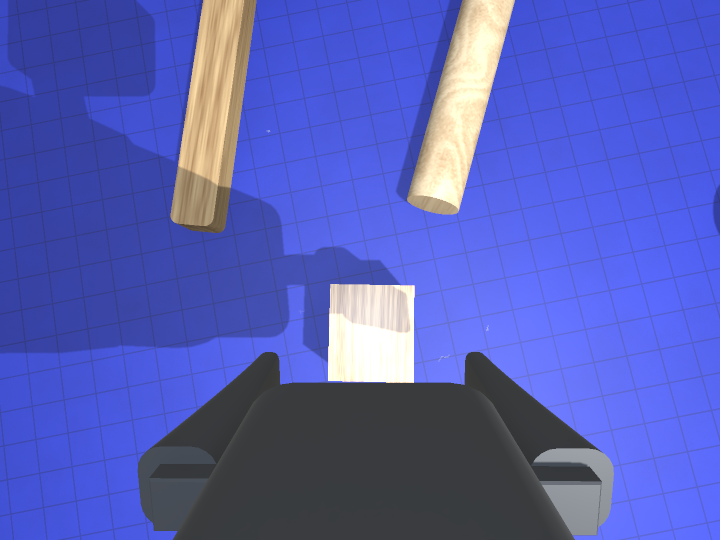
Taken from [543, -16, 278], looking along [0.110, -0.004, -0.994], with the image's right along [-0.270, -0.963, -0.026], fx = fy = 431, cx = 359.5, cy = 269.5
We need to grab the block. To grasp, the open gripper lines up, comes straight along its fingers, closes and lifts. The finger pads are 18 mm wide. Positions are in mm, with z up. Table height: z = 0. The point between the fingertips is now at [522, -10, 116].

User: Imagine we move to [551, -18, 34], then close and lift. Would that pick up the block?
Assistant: Yes.

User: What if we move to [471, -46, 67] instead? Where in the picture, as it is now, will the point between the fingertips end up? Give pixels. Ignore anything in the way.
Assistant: [475, 446]
